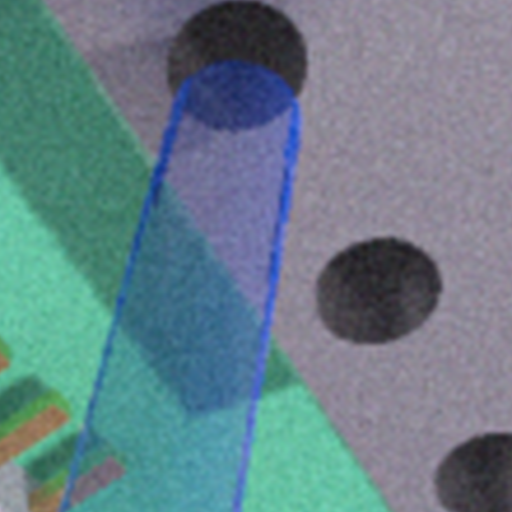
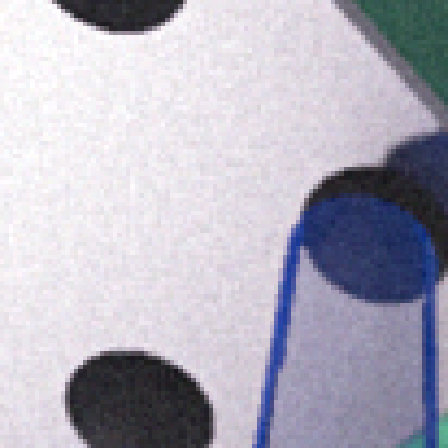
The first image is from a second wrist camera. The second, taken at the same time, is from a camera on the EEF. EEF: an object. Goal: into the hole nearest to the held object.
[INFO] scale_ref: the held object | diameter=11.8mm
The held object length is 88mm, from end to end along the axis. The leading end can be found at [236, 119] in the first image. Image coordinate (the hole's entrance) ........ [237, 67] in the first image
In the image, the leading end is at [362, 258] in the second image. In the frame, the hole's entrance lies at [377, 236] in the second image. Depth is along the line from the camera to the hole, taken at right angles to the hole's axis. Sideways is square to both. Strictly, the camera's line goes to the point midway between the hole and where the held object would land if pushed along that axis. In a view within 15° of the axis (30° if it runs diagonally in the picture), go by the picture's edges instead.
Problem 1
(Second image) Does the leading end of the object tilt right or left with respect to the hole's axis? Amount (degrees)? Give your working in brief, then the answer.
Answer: Leading end at [362, 258]
20 mm back along its center line: [354, 372]
If it were straight, that would be at [305, 368]
The difference has a component of 44.7 px right
At about 14.84 px/mm, that's 44.7 / 14.84 = 3.0 mm
Its rear end leans asin(3.0 / 20) = 9° that way, so its leading end points left
Final answer: Left, 9 degrees
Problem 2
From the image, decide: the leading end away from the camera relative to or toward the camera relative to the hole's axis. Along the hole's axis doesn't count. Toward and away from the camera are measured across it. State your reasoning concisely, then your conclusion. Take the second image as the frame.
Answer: The second image: leading end at [362, 258], hole at [377, 236]
The first image: leading end at [236, 119], hole at [237, 67]
Let g be the gap along the axis, d the offset away from the second image's camera, and s the offset to the right in the second image
s ≈ -0.3 mm
In the second image it looks 2.1 mm out along the axis: 0.43 g + 0.9 d = 2.1
In the first image it looks 4.4 mm out along the axis: 0.46 g - 0.63 d - 0.62 s = 4.4
Solving: g = 7.5 mm, d = -1.2 mm
Final answer: Toward
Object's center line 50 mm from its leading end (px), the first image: [160, 466]
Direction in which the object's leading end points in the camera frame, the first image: [0.16, -0.69, 0.71]
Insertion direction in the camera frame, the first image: [0.00, -0.72, 0.70]
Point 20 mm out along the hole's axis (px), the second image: [326, 338]
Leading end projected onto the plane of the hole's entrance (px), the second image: [379, 224]
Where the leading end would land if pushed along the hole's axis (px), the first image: [231, 78]
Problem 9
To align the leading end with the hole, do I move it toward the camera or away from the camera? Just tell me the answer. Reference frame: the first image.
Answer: Toward
